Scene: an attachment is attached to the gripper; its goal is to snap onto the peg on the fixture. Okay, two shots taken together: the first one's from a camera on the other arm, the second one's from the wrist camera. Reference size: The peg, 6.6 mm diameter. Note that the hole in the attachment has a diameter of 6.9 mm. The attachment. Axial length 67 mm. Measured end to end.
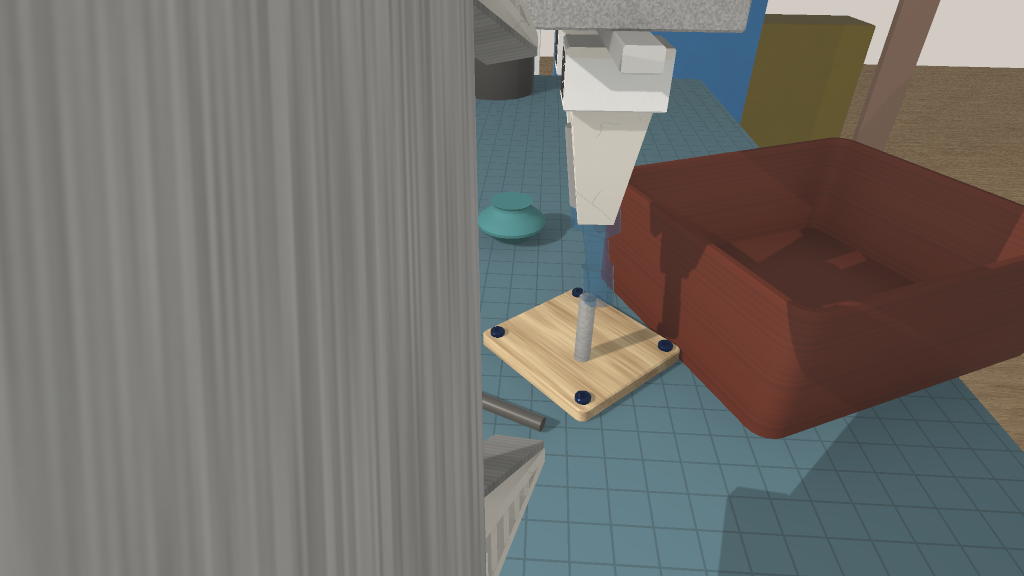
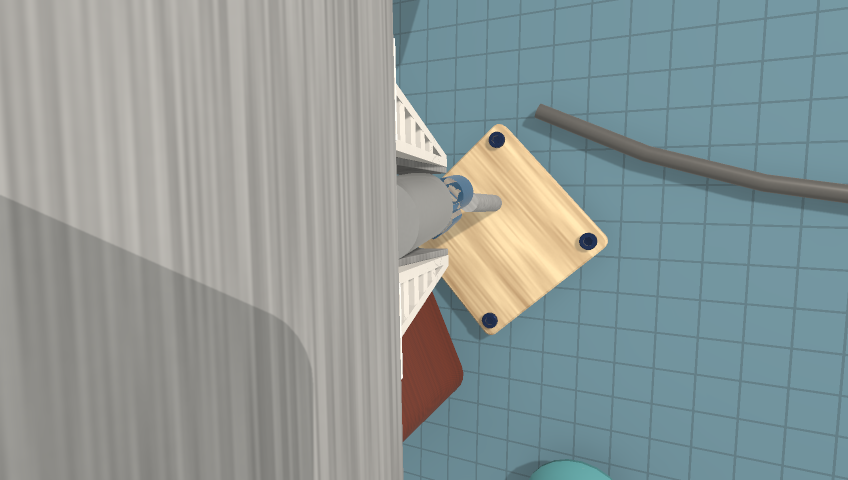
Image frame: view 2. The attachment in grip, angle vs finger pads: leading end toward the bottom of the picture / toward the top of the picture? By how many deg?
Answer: up, 7 degrees

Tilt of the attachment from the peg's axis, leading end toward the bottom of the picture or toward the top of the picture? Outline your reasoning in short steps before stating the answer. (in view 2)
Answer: Leading end at (456, 191)
50 mm back along its center line: (406, 211)
If it were straight, that would be at (383, 185)
The difference has a component of 23.8 px toward the bottom of the picture
At about 4.11 px/mm, that's 23.8 / 4.11 = 5.8 mm
Its back end leans asin(5.8 / 50) = 7° that way, so its leading end points toward the top of the picture
Answer: up

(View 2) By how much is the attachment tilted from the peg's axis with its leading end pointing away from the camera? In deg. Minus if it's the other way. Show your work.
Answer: Leading end at (456, 191)
50 mm back along its center line: (406, 211)
If it were straight, that would be at (383, 185)
The difference has a component of 22.8 px nearer to the camera
At about 3.6 px/mm, that's 22.8 / 3.6 = 6.3 mm
Its back end leans asin(6.3 / 50) = 7° that way, so its leading end points further from the camera
Answer: 7

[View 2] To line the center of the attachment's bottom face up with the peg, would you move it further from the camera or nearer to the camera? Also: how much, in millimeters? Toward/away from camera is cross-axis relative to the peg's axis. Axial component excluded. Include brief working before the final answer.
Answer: View 2: leading end at (456, 191), peg at (468, 202)
View 1: leading end at (598, 300), peg at (587, 297)
Let g be the gap along the axis, d the offset away from view 2's camera, and s the offset downward in view 2
s ≈ -3.4 mm
In view 2 it looks 4.1 mm out along the axis: 0.34 g + 0.94 d + 0.03 s = 4.1
In view 1 it looks -0.8 mm out along the axis: 0.83 g + 0.03 d + 0.55 s = -0.8
Solving: g = 1.1 mm, d = 4.1 mm
Answer: nearer, 4.1 mm

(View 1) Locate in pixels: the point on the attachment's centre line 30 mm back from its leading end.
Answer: (595, 227)

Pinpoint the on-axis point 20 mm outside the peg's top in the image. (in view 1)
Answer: (592, 252)

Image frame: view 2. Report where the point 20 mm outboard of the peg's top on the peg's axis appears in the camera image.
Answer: (446, 201)

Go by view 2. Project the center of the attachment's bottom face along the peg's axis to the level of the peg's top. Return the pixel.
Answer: (458, 191)

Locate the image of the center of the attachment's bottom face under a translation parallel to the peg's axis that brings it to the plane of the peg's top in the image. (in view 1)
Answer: (598, 303)
